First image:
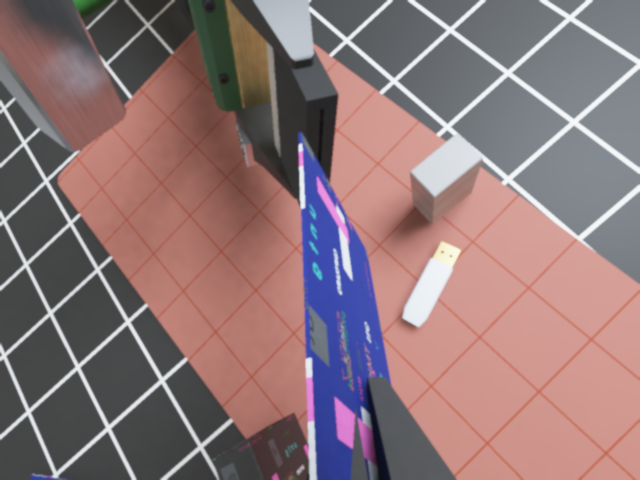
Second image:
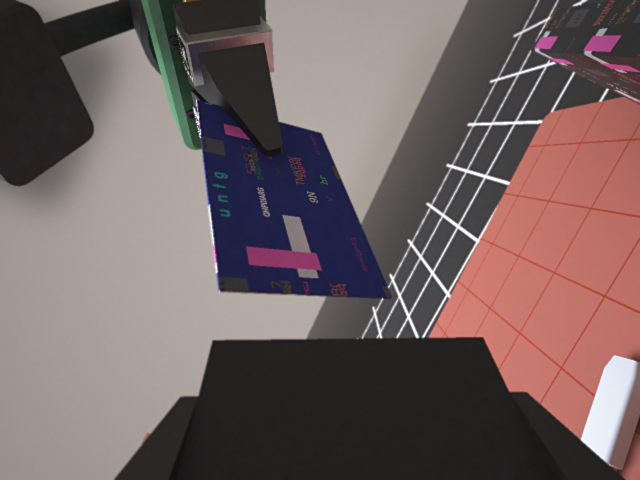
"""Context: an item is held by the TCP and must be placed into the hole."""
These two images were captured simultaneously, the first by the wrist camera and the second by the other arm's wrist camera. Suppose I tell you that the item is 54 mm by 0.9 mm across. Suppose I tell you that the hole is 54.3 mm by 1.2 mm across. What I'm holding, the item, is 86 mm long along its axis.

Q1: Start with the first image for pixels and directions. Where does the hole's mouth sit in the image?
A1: [318, 169]
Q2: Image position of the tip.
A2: [337, 200]
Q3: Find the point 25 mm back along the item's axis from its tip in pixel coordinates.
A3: [345, 262]
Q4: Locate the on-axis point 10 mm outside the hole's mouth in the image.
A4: [328, 191]
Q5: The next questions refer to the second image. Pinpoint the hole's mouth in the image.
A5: [347, 352]
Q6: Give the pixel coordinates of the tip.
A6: [315, 295]
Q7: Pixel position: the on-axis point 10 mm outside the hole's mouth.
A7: [344, 321]
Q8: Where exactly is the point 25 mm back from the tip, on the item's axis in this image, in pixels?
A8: [296, 228]
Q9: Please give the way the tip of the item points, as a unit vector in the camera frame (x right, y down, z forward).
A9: [0.25, 0.76, -0.61]
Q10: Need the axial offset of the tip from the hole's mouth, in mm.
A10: 19.1
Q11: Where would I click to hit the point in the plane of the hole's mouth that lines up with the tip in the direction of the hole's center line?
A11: [317, 350]
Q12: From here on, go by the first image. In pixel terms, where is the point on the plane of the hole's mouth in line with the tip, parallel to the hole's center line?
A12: [317, 156]
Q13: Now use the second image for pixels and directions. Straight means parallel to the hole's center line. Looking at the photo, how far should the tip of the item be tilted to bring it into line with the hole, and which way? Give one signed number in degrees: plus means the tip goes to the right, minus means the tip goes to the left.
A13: -12°
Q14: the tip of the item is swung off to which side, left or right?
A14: right
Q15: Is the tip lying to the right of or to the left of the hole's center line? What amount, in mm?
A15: 7.2 mm left
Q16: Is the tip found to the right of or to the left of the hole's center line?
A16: left
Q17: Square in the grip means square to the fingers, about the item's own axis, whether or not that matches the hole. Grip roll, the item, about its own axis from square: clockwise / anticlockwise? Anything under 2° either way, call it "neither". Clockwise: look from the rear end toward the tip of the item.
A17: anticlockwise
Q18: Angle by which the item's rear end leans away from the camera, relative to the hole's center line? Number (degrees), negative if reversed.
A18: -18
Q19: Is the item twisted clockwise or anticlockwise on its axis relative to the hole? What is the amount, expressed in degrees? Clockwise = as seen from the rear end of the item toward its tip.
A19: 23° anticlockwise
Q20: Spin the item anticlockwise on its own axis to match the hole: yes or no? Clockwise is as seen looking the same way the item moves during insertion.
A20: no
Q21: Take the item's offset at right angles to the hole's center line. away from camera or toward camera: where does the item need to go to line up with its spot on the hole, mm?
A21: away from camera, 1.3 mm
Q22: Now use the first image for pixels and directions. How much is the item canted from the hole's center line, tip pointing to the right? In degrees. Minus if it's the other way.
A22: +11
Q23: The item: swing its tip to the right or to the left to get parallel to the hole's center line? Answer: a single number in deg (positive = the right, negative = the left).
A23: -11
